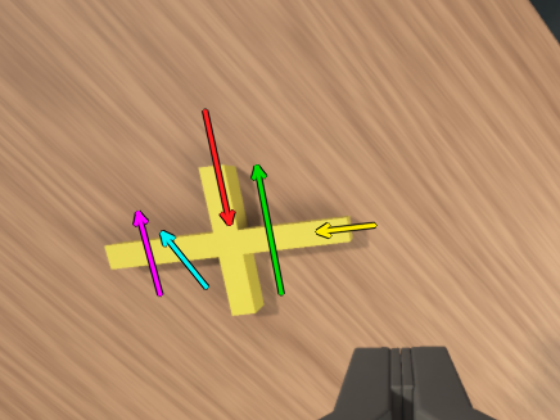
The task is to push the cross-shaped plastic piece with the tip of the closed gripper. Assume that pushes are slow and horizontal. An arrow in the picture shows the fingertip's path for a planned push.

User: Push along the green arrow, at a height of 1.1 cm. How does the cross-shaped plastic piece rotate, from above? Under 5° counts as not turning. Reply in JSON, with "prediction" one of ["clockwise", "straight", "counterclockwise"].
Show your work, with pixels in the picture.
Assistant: The push goes from (281, 293) to (257, 167).
In the picture, it goes mostly up.
The center of mass is at (233, 241).
The push's line passes right of the center of mass.
Pushing up, right of the center of mass, turns it counterclockwise.
Answer: {"prediction": "counterclockwise"}
